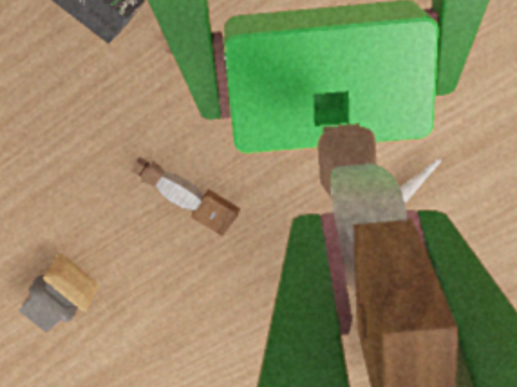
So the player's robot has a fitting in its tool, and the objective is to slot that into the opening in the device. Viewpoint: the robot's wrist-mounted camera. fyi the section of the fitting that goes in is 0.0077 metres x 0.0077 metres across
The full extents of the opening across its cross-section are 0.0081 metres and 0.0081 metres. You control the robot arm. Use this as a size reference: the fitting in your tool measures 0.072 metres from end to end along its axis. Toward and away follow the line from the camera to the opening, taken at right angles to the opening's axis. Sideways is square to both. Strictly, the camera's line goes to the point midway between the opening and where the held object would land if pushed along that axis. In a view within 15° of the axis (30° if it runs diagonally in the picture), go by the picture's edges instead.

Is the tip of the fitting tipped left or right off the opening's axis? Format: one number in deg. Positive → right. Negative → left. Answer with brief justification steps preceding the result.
Tip at [341, 140]
50 mm back along its center line: [385, 283]
If it were straight, that would be at [393, 281]
The difference has a component of 8.0 px left
At about 6.68 px/mm, that's 8.0 / 6.68 = 1.2 mm
Its rear end leans asin(1.2 / 50) = 1° that way, so its tip points right
So: 1
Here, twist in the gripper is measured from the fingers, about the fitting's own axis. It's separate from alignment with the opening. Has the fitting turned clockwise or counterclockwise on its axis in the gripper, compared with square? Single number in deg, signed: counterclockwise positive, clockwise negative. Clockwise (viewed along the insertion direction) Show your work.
Across its tip, its midline runs from [323, 142] to [359, 138]
Square in the fingers, that would run from [323, 140] to [359, 140]
So it's rolled about 5° counterclockwise
So: 5
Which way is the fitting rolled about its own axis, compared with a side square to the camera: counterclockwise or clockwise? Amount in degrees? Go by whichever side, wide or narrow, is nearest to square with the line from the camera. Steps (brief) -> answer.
Across its tip, its midline runs from [323, 142] to [359, 138]
Square to the camera, that would run from [323, 145] to [358, 135]
So it's rolled about 13° clockwise
So: clockwise, 13 degrees
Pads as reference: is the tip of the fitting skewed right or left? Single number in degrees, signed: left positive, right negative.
-2
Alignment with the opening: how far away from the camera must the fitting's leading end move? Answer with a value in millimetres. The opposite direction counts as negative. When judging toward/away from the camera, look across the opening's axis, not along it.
-1.9
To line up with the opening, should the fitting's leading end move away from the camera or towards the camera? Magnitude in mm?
towards, 1.9 mm
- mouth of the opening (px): [331, 108]
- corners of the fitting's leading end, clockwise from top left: [322, 125], [358, 122], [359, 154], [324, 158]
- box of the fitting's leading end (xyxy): [322, 122, 359, 158]
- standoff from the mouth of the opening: 12.9 mm
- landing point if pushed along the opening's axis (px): [332, 116]
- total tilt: 1 degree
